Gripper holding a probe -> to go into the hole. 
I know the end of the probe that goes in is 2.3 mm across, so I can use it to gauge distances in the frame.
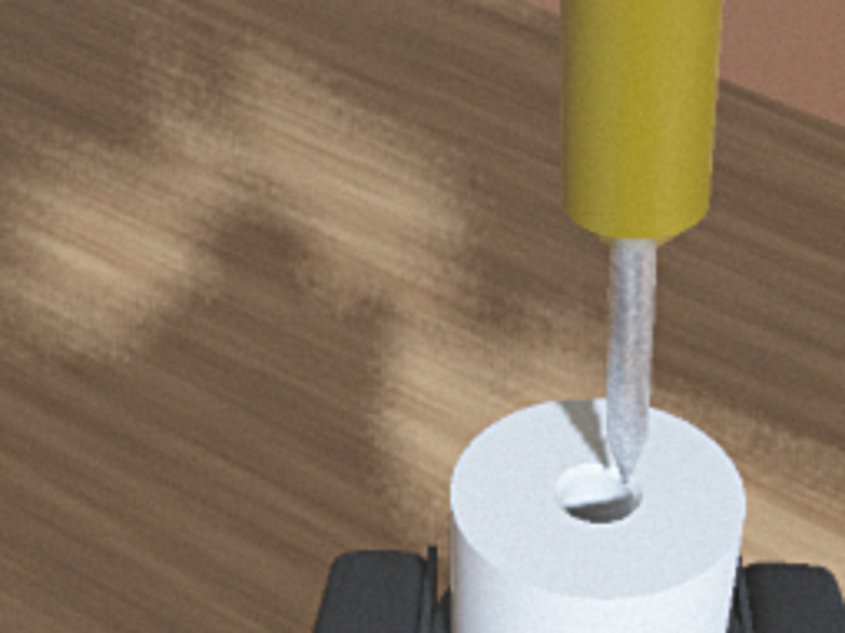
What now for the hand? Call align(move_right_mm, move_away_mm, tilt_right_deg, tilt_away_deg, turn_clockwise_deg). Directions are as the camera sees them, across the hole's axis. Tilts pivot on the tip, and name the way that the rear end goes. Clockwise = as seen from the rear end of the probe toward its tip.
align(-1.5, 0.7, 2, -2, 0)
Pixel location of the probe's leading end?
(625, 482)
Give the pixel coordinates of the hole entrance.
(598, 492)
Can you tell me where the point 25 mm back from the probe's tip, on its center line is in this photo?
(639, 64)
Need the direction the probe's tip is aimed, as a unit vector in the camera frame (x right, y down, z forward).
[0.01, 0.72, 0.69]
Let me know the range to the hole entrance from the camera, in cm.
9.7 cm
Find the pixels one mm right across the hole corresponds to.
17.6
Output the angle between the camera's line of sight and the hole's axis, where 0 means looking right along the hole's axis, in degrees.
47 degrees
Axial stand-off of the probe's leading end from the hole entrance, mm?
2 mm
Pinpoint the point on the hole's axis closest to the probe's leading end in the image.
(599, 471)
